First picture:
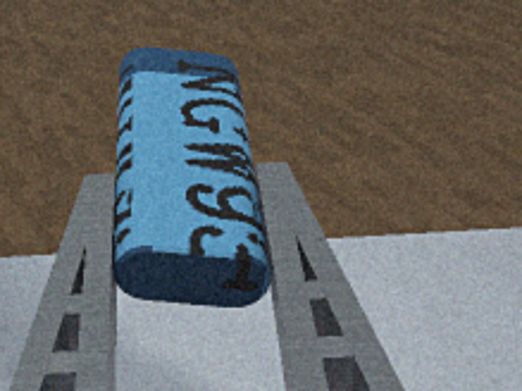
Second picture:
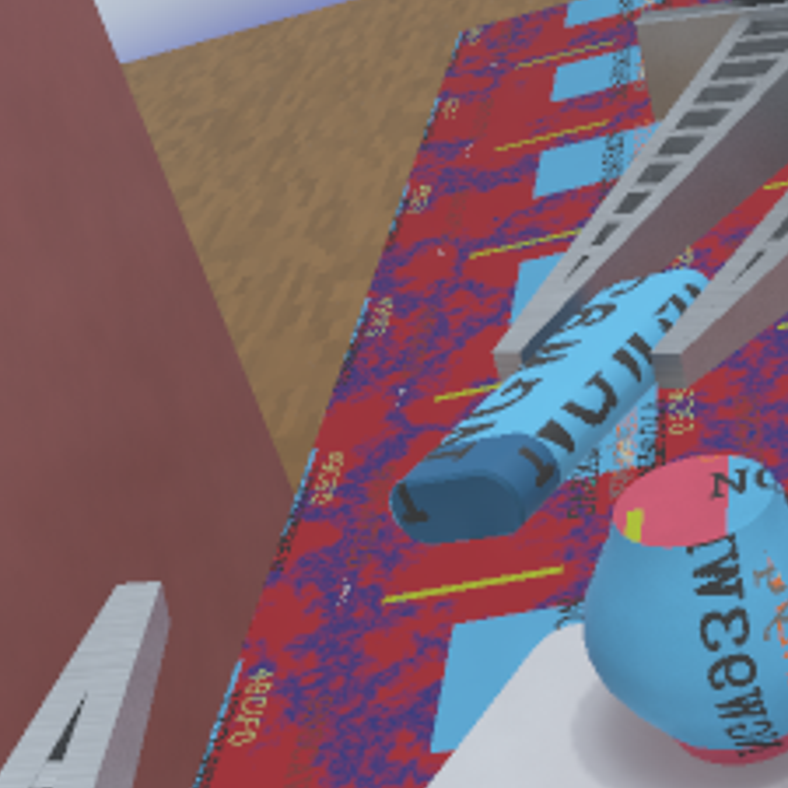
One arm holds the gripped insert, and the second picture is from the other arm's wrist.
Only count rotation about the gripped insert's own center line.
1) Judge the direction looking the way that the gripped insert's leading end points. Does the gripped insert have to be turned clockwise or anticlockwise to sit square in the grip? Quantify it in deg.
anticlockwise, 11.3 degrees
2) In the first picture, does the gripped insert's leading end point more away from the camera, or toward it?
away
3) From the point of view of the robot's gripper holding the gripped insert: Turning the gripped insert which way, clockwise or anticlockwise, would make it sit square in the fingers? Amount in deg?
anticlockwise, 11.3 degrees
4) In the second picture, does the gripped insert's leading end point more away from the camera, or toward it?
toward
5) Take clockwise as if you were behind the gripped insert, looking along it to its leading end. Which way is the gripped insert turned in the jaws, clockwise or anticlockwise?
clockwise
